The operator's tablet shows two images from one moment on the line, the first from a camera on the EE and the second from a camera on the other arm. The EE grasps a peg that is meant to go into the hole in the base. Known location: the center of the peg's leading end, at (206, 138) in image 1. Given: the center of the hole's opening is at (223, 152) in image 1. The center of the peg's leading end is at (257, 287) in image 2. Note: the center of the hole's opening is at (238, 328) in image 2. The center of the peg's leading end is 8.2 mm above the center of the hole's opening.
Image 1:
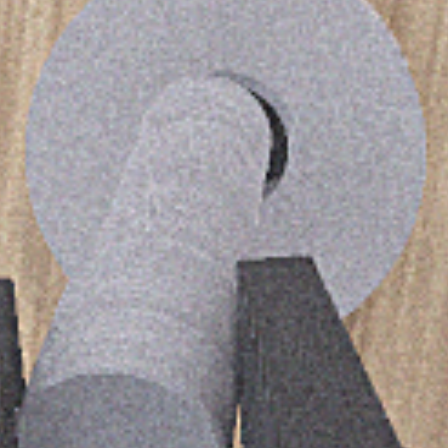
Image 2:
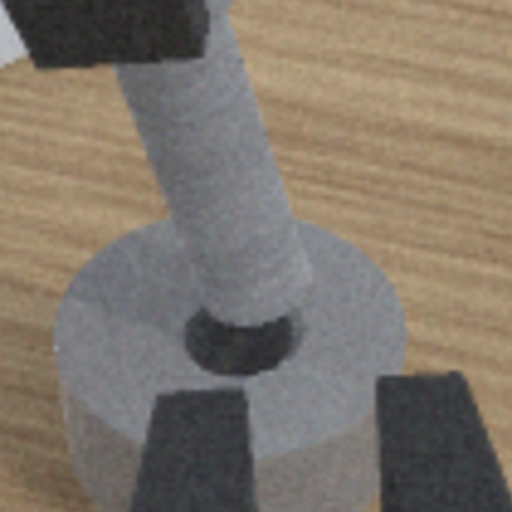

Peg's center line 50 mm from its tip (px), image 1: (156, 319)
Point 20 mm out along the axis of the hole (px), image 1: (209, 174)
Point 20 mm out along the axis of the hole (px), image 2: (236, 237)
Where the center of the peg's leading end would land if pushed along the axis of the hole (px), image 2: (257, 323)
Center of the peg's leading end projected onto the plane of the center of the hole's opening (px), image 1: (211, 130)
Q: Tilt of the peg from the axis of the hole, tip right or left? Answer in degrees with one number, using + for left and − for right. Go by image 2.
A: -15.1
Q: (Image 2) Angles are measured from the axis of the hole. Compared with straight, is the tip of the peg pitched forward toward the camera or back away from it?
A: The tip is pitched forward toward the camera.
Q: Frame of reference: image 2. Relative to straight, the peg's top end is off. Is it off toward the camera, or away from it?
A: away
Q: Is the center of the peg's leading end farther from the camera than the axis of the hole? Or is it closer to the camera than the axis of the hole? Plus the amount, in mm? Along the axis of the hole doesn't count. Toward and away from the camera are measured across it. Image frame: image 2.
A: Farther, 1.1 mm
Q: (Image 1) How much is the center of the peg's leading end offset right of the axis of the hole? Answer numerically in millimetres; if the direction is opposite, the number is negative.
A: -1.7
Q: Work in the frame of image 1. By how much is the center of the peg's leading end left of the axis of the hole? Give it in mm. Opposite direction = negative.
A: 1.7
